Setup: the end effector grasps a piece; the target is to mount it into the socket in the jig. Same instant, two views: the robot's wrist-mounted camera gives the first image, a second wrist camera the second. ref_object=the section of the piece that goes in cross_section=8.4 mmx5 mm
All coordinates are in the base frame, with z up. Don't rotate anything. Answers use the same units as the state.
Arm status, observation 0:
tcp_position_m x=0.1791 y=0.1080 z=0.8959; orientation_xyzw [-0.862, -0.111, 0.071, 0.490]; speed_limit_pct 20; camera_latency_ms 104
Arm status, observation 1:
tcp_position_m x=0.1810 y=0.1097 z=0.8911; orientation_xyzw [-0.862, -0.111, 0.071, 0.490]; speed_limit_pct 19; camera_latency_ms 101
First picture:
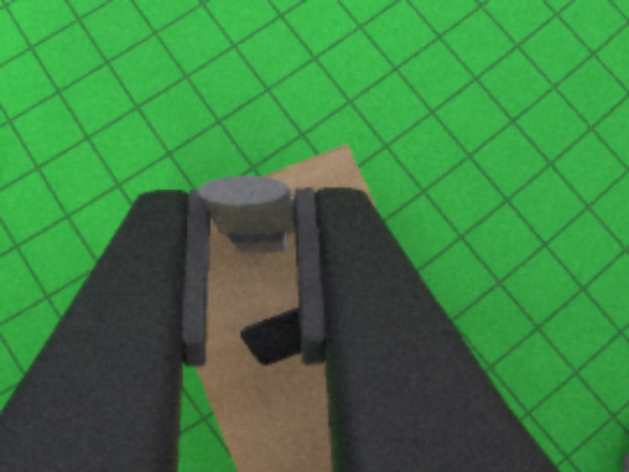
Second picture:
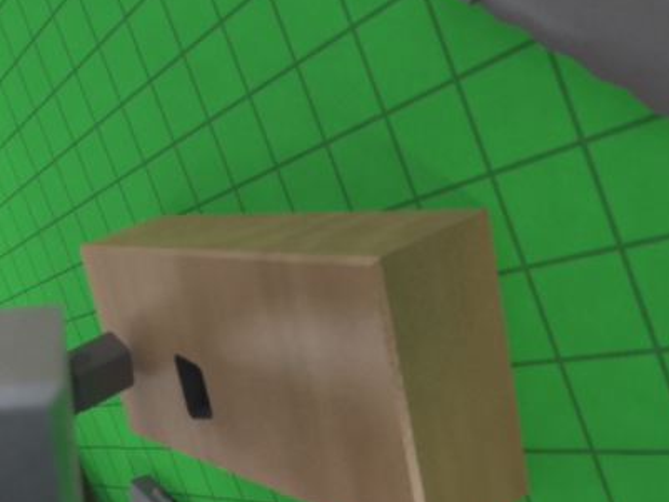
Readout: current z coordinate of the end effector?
0.8911

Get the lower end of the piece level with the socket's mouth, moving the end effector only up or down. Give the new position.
x=0.1810 y=0.1097 z=0.8893
